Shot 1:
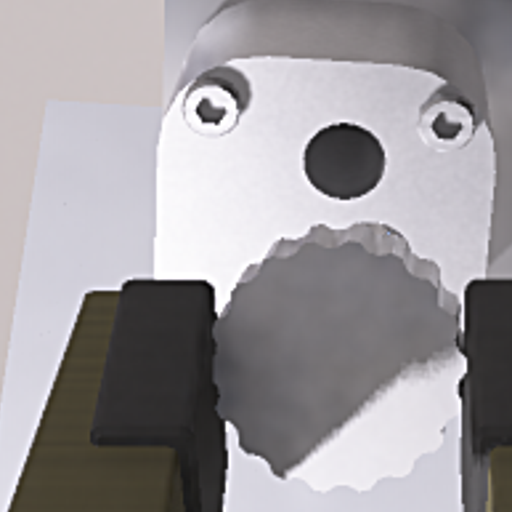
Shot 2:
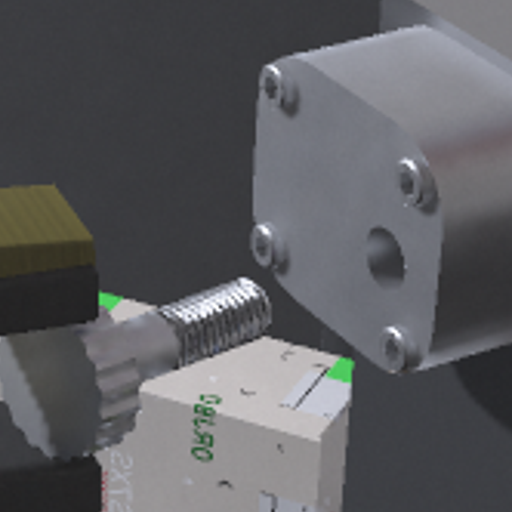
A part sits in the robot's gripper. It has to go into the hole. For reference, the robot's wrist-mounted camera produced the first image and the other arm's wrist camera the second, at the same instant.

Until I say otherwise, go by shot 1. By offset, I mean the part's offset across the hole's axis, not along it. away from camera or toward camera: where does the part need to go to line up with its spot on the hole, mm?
toward camera, 2 mm

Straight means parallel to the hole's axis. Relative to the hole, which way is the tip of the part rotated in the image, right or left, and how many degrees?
Right, 4 degrees

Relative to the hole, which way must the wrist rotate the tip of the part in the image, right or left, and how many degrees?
Left, 4 degrees

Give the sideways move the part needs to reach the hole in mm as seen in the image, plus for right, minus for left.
-3 mm

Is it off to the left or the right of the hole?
right

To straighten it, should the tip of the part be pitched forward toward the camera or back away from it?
The tip should be pitched forward toward the camera.

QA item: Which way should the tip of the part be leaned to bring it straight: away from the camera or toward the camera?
The tip should be leaned 12° toward the camera.

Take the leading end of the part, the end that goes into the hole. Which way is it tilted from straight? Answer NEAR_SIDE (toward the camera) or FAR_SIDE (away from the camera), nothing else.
FAR_SIDE
